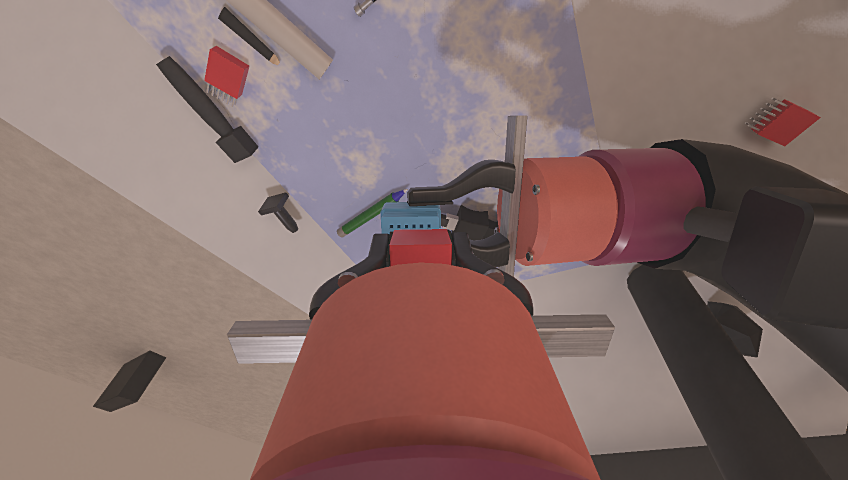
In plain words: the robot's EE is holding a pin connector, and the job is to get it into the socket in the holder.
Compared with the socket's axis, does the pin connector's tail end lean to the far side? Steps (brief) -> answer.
Tip at (420, 233)
30 mm back along its center line: (420, 253)
If it were straight, that would be at (420, 259)
The difference has a component of 6.0 px to the near side
At about 2.55 px/mm, that's 6.0 / 2.55 = 2.4 mm
Its tail end leans asin(2.4 / 30) = 5° that way, so its tip points to the far side
Answer: no
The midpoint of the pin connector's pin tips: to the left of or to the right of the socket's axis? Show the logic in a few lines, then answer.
Tip at (420, 233), socket at (410, 230)
Gap along the axis ≈ 6.8 mm
Pushed straight in, it lands at (420, 228)
Its miss has a component of 10.1 px right
Scale that way ≈ 2.14 px/mm
Offset = 10.1 / 2.14 = 4.7 mm
Answer: right
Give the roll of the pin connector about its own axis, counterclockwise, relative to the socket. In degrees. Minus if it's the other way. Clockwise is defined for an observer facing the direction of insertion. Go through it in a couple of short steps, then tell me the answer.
Across its tip, its midline runs from (399, 233) to (441, 233)
Matched to the socket, that would run from (399, 233) to (441, 233)
So it's rolled about 0°
Answer: 0
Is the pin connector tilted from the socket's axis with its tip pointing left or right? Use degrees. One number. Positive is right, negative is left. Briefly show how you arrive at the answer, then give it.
Tip at (420, 233)
30 mm back along its center line: (420, 253)
If it were straight, that would be at (420, 259)
The difference has a component of 0.3 px right
At about 2.75 px/mm, that's 0.3 / 2.75 = 0.1 mm
Its tail end leans asin(0.1 / 30) = 0° that way
Answer: 0
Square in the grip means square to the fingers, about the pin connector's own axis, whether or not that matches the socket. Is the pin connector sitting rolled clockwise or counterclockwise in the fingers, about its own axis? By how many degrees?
0°
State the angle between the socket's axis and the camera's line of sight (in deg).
18°
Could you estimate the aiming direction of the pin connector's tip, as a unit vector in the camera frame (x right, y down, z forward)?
[-0.01, -0.26, 0.97]
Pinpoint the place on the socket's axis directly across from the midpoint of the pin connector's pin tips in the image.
(409, 234)
